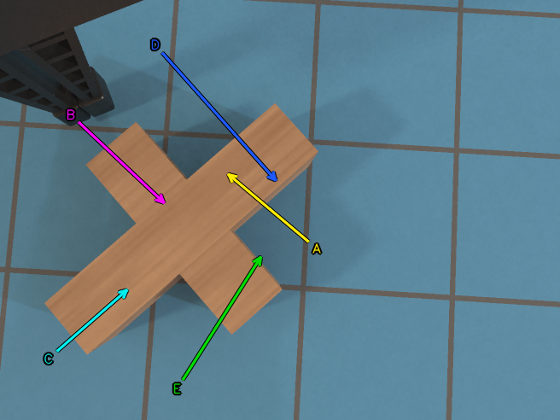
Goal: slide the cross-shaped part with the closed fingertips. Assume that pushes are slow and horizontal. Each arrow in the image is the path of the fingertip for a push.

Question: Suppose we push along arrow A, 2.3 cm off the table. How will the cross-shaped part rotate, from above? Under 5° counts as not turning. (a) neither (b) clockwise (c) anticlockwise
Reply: c
